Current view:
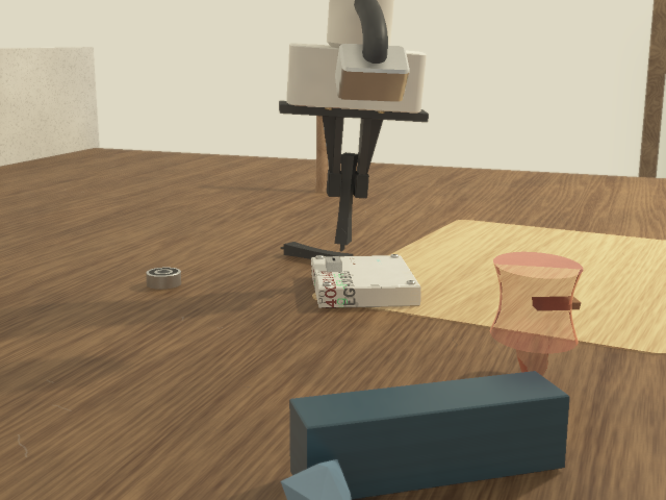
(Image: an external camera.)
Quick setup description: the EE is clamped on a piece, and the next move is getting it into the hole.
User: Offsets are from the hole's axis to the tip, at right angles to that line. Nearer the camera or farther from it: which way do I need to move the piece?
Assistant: Nearer the camera.

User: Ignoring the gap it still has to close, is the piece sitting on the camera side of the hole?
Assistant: No

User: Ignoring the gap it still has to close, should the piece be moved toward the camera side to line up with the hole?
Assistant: Yes

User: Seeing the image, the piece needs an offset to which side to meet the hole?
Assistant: The left

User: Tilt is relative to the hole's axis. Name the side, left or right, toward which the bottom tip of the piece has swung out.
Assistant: left

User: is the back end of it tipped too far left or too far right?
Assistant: right

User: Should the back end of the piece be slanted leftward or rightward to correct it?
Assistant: It should be slanted leftward.
